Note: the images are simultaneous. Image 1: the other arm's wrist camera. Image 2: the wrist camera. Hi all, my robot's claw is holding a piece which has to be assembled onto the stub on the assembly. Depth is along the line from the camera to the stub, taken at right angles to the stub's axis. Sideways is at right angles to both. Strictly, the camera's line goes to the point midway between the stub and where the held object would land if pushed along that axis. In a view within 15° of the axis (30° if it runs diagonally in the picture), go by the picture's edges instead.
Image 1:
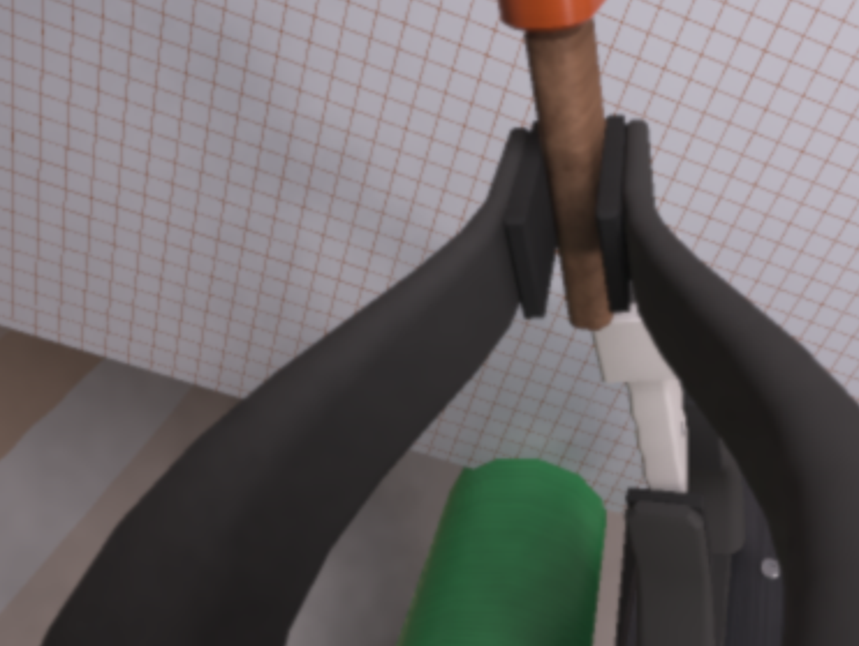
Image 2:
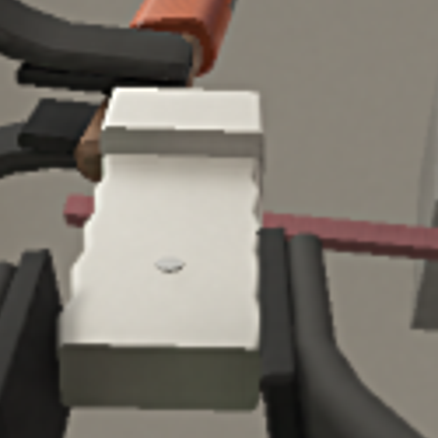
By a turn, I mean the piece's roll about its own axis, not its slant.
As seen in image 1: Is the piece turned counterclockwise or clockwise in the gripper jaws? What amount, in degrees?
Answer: 8° counterclockwise

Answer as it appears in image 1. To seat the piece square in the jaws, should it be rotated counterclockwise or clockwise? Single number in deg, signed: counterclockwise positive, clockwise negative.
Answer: -8

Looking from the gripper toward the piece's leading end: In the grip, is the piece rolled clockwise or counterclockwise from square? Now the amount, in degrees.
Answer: 8° clockwise
